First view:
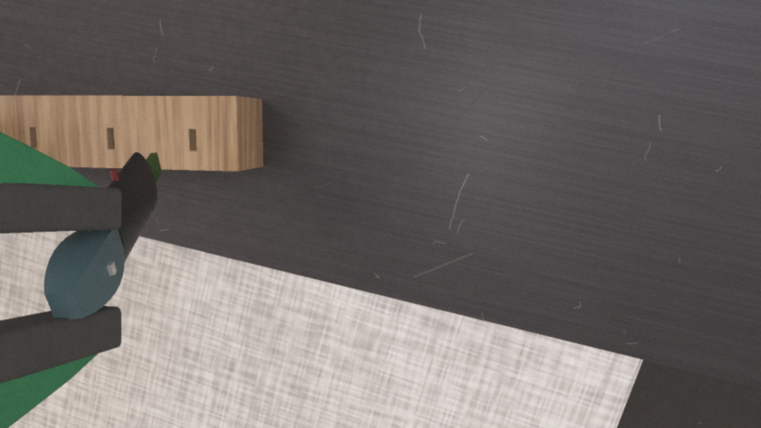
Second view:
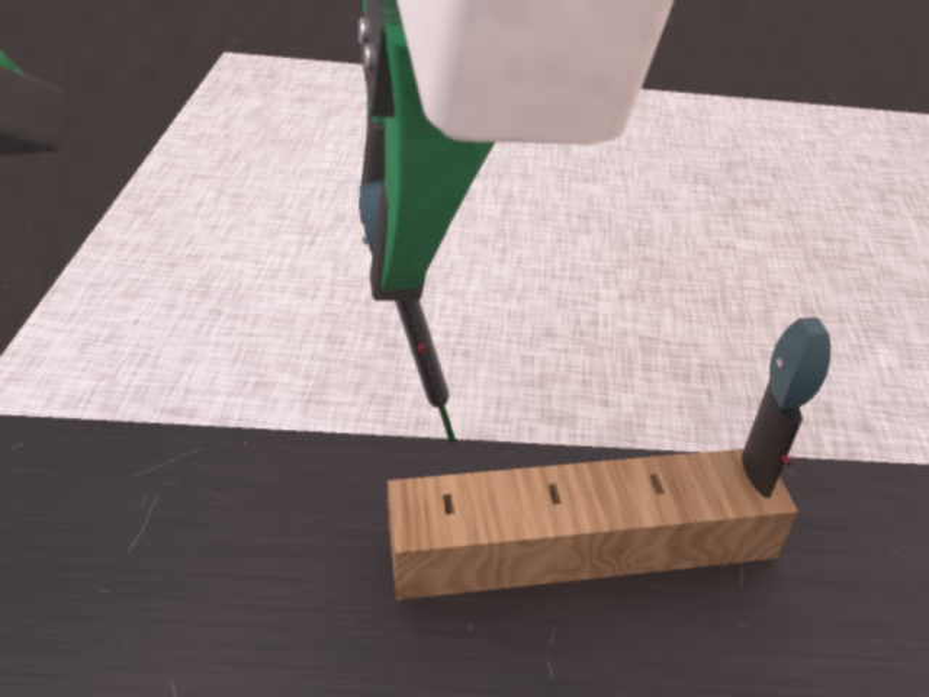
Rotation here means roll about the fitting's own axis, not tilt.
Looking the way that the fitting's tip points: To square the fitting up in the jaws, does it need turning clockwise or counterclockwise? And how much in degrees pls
clockwise, 6°
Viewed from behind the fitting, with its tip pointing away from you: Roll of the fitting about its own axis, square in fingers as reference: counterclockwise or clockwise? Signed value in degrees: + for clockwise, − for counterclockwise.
-6
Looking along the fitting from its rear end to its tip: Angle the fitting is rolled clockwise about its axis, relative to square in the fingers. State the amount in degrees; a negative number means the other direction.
-6
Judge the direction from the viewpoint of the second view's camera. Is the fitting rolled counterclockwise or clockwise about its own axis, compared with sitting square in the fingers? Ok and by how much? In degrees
counterclockwise, 6°
